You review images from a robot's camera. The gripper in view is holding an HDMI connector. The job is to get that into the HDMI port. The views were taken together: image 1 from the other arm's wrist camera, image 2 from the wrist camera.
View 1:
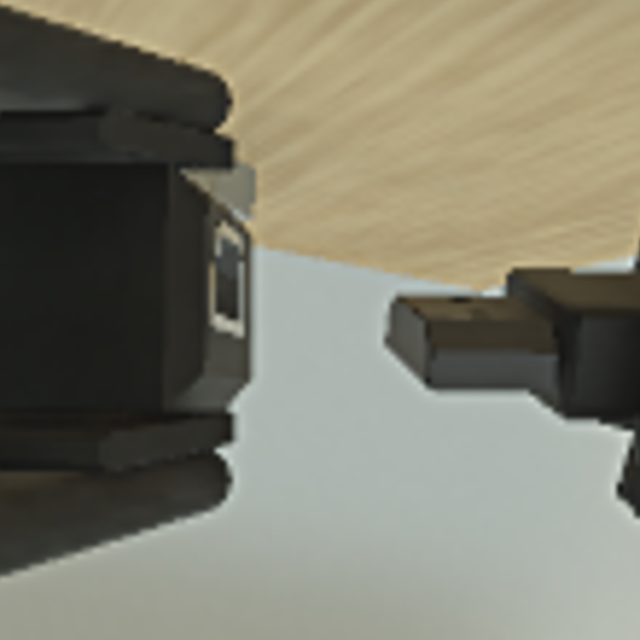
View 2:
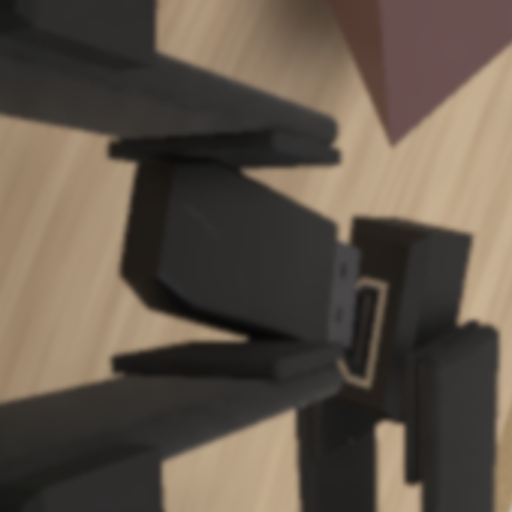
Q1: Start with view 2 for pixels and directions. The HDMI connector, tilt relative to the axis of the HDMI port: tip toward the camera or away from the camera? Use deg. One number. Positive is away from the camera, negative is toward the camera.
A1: 5.2

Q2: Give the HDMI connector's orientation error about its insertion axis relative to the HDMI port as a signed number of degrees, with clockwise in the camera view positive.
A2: -12.9°

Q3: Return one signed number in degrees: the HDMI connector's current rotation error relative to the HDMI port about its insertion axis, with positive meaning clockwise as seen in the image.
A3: -12.9

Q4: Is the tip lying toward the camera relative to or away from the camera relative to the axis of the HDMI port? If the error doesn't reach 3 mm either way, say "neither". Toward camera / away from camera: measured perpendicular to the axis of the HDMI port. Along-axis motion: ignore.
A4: Toward

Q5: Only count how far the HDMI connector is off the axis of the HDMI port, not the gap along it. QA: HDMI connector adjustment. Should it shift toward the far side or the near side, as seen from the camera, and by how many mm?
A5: Far side, 5.3 mm

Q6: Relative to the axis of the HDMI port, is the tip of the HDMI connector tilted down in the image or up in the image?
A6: Down

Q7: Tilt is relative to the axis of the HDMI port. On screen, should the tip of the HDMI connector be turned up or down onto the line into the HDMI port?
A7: up

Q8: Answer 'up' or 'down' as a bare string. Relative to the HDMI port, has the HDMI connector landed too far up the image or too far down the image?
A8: up
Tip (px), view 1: (406, 336)
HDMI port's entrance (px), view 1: (228, 279)
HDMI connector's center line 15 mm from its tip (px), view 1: (613, 342)
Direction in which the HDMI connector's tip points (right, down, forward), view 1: [-0.96, -0.03, -0.28]
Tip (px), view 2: (342, 298)
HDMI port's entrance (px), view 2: (359, 331)
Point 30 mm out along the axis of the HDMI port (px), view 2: (234, 348)
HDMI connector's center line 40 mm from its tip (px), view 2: (164, 226)
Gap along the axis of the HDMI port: 11.5 mm
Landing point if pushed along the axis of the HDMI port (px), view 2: (384, 295)
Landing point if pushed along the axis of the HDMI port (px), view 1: (239, 334)

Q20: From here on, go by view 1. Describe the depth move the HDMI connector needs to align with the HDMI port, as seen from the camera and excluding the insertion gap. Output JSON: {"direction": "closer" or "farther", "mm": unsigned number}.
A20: {"direction": "closer", "mm": 6.2}

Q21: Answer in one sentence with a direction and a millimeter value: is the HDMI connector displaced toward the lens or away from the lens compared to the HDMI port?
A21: It is displaced 6.2 mm away from the lens.
